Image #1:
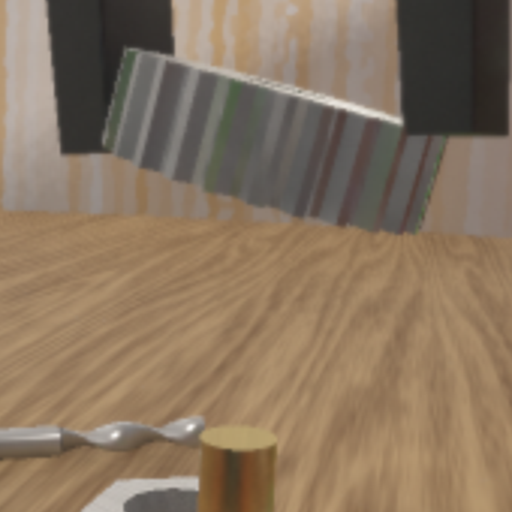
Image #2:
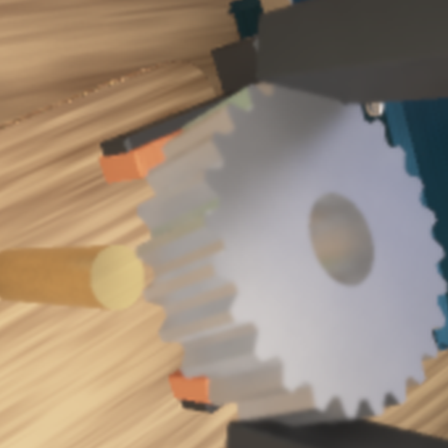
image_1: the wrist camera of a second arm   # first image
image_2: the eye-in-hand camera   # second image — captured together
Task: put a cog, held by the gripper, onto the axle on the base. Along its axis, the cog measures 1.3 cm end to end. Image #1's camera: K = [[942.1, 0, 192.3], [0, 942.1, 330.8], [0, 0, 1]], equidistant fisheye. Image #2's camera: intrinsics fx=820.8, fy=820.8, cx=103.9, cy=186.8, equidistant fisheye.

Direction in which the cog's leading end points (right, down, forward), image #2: [-0.53, 0.32, 0.79]

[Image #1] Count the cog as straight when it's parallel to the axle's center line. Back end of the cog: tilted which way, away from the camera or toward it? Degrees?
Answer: Toward the camera, 5.0°

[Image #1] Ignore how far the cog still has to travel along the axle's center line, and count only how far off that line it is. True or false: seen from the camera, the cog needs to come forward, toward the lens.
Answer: False

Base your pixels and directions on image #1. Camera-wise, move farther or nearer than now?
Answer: Farther
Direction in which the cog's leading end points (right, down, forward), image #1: [-0.25, 0.92, 0.29]
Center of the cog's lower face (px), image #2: (271, 265)
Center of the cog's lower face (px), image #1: (262, 182)
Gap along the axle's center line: 37 mm
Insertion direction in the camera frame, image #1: [-0.03, 0.98, 0.20]
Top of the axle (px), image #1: (238, 437)
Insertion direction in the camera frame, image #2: [-0.56, 0.08, 0.83]

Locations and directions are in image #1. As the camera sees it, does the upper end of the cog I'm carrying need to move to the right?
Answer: No

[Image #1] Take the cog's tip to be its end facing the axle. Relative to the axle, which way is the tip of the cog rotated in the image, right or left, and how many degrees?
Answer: Left, 13.0 degrees
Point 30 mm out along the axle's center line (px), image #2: (237, 279)
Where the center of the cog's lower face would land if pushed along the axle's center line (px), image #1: (250, 439)
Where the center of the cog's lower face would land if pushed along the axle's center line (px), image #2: (117, 266)
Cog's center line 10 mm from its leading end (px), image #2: (323, 246)
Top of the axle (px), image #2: (117, 277)
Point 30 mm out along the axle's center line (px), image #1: (247, 231)

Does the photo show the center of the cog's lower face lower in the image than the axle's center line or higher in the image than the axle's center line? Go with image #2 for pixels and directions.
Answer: Higher

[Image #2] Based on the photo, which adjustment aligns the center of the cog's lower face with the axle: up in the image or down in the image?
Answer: Down
